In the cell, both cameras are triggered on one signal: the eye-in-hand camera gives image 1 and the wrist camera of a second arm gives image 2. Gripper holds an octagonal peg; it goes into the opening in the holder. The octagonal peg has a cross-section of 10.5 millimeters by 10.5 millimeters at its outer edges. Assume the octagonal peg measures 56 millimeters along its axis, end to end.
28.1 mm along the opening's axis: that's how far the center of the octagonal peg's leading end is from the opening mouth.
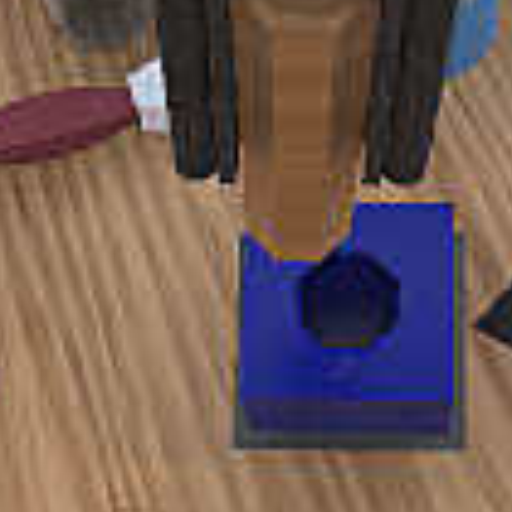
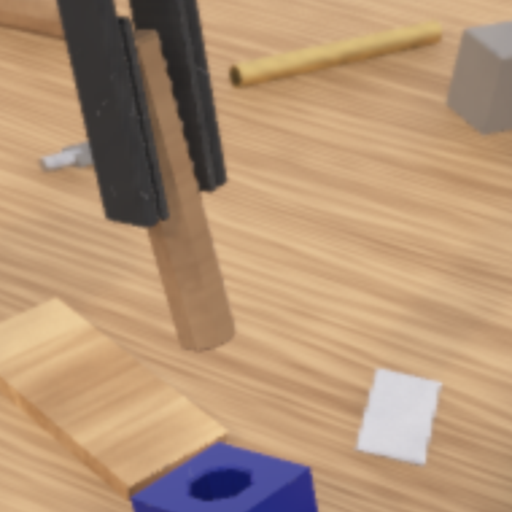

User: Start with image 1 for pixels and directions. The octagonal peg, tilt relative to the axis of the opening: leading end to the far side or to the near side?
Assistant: Far side

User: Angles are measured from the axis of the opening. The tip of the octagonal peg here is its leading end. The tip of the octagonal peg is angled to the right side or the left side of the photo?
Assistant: It is angled to the left side.

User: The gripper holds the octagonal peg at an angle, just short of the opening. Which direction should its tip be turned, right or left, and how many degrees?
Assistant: Right, 3 degrees

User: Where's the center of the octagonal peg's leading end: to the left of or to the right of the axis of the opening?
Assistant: Left
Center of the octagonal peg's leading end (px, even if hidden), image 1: (298, 215)
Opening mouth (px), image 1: (348, 298)
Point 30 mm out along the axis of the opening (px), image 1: (343, 209)
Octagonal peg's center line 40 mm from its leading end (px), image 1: (303, 53)
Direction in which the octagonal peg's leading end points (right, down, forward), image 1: [0.02, 0.25, 0.97]
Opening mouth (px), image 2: (219, 482)
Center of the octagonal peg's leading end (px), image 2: (209, 339)
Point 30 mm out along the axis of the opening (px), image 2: (189, 340)
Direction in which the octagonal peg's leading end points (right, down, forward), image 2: [0.27, 0.84, 0.46]
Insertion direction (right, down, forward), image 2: [0.21, 0.86, 0.46]
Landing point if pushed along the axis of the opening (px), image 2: (236, 471)
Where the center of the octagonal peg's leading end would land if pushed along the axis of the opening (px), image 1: (309, 298)

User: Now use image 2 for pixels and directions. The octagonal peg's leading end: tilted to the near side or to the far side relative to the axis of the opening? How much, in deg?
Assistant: Far side, 1°
